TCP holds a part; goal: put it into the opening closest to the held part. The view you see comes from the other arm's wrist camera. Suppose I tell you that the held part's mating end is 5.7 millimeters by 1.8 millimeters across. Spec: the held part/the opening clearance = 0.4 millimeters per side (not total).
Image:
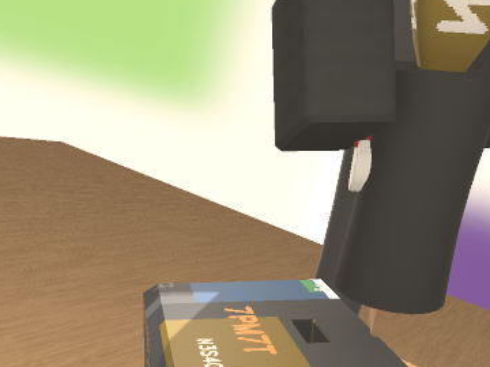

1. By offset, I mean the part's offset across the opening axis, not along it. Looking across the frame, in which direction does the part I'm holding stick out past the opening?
To the right.
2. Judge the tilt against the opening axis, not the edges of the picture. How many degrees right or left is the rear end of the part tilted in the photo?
5° right.
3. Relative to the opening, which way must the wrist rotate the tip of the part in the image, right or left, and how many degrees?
Right, 5 degrees
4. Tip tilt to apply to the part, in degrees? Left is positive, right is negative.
-5°
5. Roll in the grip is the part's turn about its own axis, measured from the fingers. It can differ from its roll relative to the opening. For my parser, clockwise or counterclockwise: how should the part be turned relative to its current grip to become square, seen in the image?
counterclockwise
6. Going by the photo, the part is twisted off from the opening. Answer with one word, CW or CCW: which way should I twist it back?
CCW
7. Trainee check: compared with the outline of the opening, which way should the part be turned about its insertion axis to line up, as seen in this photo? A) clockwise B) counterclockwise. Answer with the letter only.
B
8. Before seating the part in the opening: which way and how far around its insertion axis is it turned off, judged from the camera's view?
clockwise 19°
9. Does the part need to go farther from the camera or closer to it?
Closer to the camera, by 3 mm.
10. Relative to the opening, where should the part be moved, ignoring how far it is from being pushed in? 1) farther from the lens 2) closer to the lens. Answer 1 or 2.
2
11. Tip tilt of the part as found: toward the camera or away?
As found, the tip is tilted 5° away from the camera.
